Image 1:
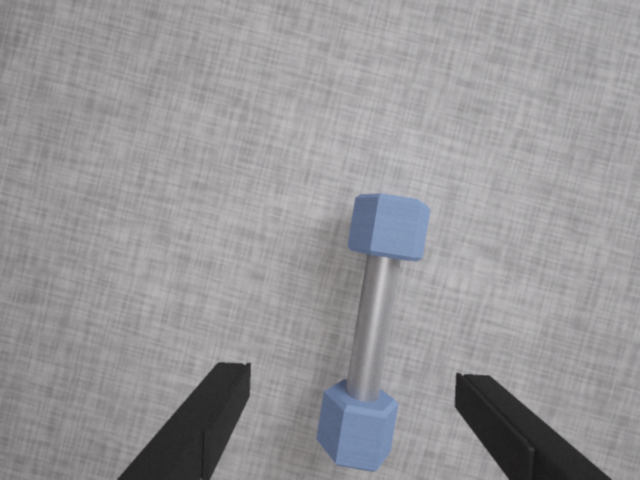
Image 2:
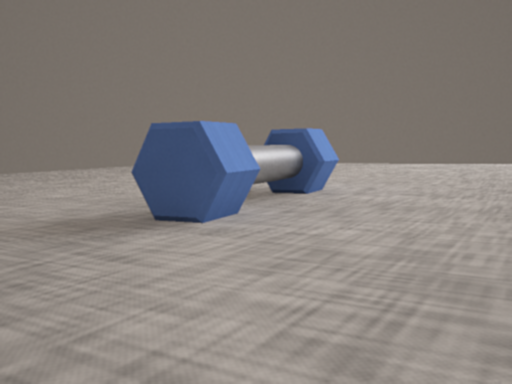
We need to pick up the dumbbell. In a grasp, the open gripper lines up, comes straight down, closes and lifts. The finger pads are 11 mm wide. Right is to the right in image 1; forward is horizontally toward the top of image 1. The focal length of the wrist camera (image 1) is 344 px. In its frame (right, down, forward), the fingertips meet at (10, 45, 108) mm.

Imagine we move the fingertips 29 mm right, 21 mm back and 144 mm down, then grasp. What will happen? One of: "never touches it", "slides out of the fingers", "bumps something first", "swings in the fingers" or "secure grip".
secure grip

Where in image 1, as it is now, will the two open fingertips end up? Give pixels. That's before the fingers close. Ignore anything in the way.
(332, 326) and (420, 330)

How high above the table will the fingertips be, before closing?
18 mm
